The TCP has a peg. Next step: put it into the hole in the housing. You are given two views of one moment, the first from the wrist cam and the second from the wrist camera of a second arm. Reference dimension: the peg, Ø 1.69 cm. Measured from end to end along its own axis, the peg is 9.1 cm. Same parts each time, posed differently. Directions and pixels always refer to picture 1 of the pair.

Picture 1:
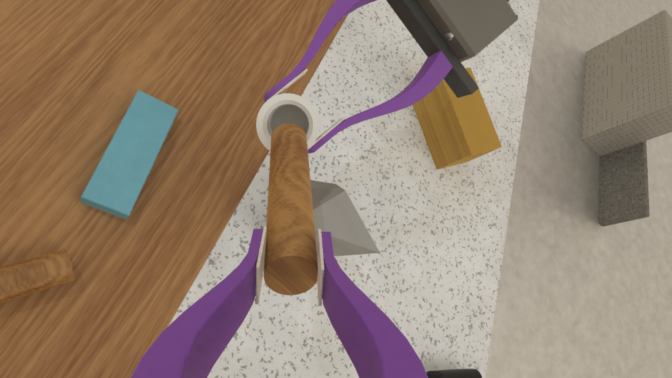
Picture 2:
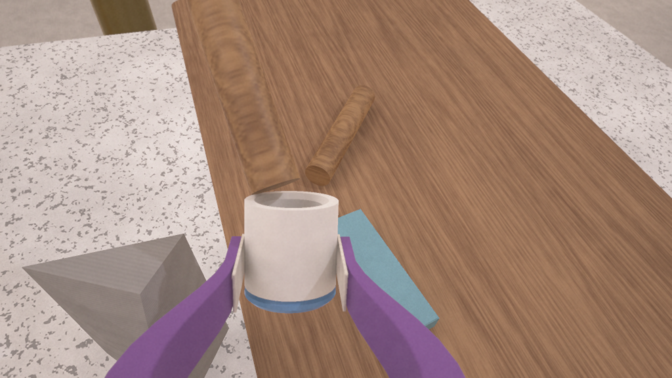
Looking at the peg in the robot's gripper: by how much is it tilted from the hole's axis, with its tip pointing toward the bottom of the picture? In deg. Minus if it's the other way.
-24
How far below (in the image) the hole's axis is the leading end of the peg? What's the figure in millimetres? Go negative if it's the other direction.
6.5

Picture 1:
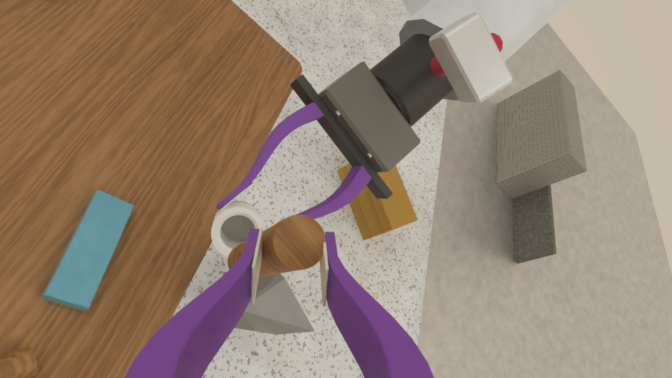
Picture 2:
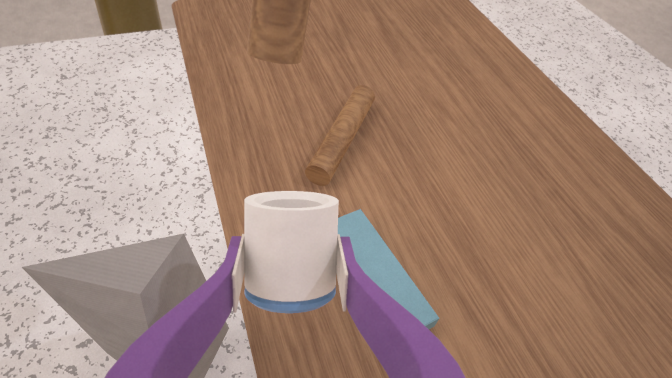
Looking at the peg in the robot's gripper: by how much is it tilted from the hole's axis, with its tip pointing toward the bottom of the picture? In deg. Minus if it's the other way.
17
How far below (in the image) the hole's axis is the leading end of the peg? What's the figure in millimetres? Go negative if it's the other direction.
5.6

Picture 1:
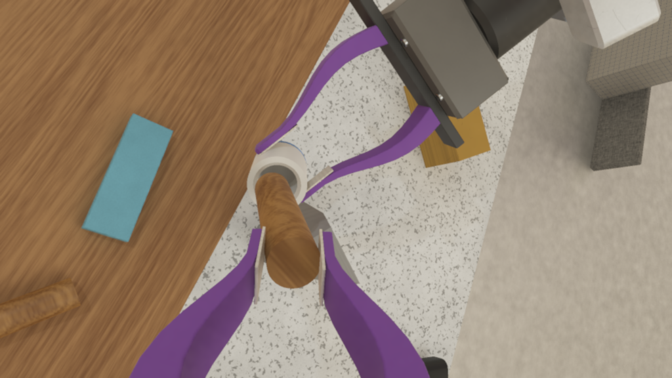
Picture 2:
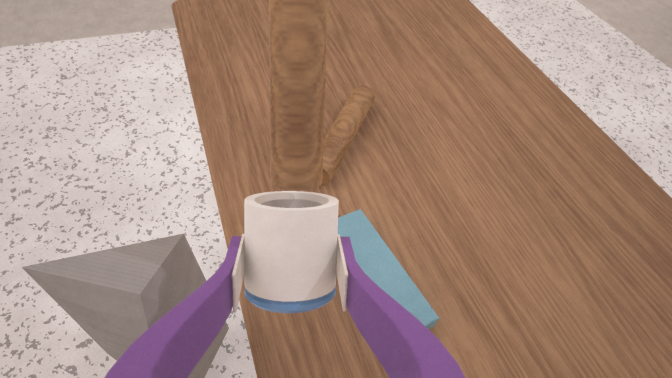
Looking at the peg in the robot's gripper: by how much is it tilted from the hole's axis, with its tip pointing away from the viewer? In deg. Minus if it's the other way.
7
